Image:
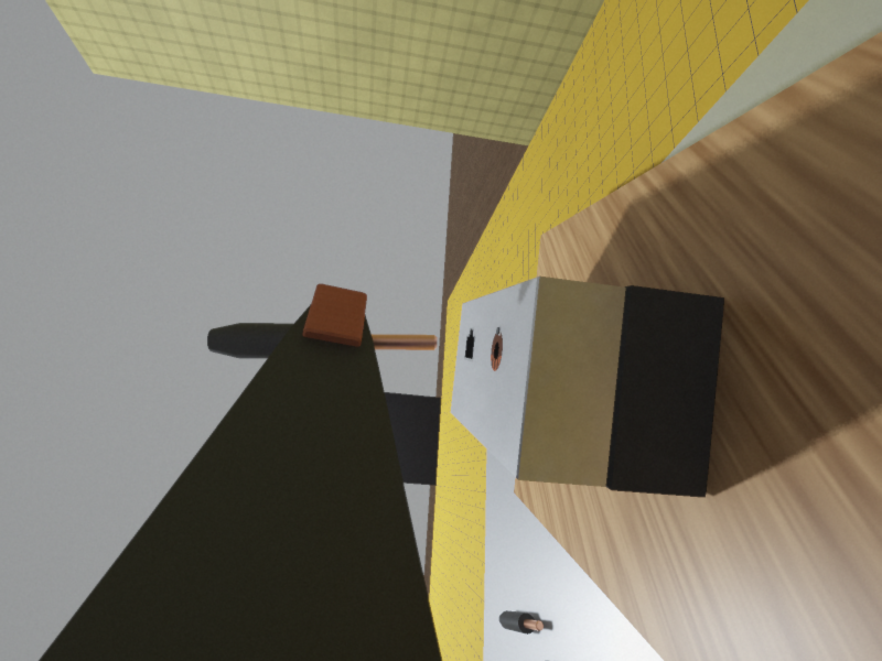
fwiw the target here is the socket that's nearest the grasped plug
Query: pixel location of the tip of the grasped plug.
[436, 342]
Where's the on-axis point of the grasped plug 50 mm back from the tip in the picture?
[239, 340]
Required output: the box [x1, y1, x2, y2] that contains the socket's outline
[494, 341, 499, 360]
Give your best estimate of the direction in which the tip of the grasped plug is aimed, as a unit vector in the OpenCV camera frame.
[1.00, 0.01, 0.02]
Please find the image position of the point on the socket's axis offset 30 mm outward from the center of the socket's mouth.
[380, 338]
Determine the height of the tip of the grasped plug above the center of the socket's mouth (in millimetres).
15.7 mm
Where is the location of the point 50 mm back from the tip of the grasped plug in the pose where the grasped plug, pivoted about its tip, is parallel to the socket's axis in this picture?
[234, 320]
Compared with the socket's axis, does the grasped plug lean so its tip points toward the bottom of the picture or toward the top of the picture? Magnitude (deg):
up, 5.8 deg
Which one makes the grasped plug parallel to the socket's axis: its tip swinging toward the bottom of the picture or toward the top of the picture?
down
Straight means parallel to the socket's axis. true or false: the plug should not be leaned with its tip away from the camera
false
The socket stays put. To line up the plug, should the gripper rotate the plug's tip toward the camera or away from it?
Rotate the tip 5.5° away from the camera.
